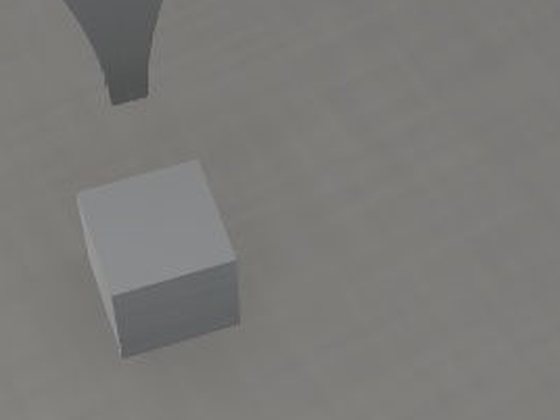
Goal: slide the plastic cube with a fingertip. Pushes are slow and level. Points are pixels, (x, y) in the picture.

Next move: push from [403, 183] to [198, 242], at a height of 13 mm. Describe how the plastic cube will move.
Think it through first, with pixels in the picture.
In the picture, it goes mostly left.
The center of mass is at [159, 259]. Projected to the push's height, it's at [159, 253].
The push's line passes through the center of mass.
Pushing left, through the center of mass, slides it with almost no turn.
Answer: It slides along with almost no turn.
